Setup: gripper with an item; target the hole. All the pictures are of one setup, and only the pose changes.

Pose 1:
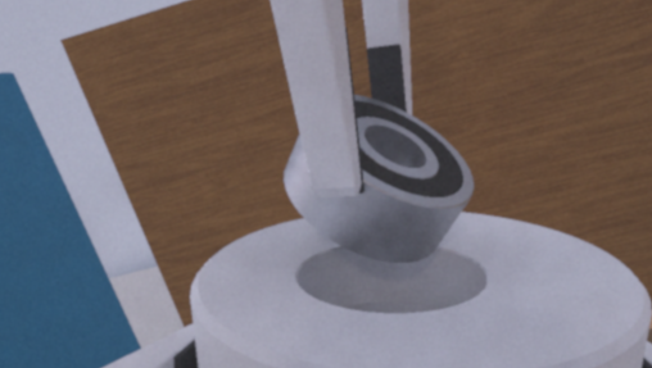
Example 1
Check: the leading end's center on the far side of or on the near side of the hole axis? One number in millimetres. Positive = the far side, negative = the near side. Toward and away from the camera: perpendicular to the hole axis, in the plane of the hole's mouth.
+13.5
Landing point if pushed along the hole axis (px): (365,246)

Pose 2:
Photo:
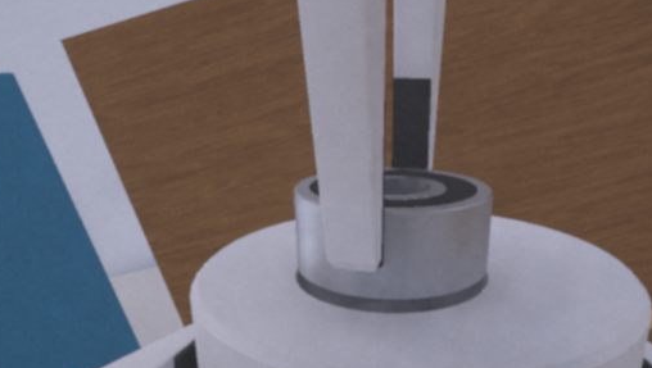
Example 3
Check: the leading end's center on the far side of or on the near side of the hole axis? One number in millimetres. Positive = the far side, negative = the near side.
0.0
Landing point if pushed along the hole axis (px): (392,271)

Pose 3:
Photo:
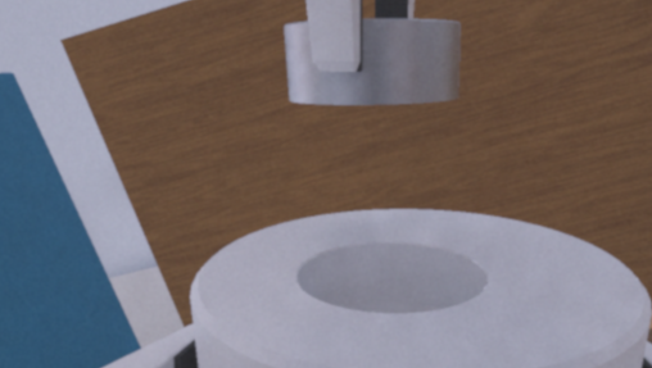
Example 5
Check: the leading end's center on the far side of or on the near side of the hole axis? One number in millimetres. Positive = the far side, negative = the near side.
+21.5
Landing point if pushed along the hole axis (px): (373,234)

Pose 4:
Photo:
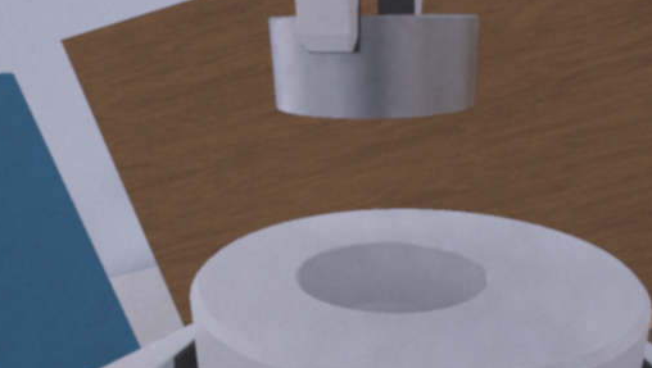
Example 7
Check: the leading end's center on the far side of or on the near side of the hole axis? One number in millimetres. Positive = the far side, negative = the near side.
+5.2
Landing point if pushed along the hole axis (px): (375,261)
